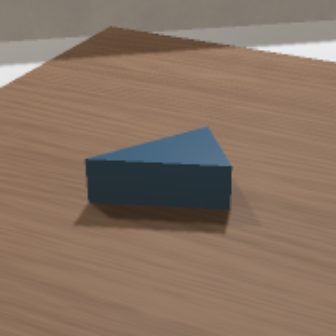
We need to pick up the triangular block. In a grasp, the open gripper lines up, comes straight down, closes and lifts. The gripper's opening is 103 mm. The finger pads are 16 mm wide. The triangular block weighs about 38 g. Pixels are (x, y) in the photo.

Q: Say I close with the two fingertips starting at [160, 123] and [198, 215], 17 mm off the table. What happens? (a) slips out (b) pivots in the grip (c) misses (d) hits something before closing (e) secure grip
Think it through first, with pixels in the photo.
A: Way in: clear.
The fingers overlap it by 9 mm from their tips.
Width at the pads: 37 mm
Once gripped, the pads press on it about 20° from head-on.
Weight: about 38 g
Center of mass: [175, 171], 1 mm horizontally from the middle of where it's gripped
The pads can hold that.
Answer: e
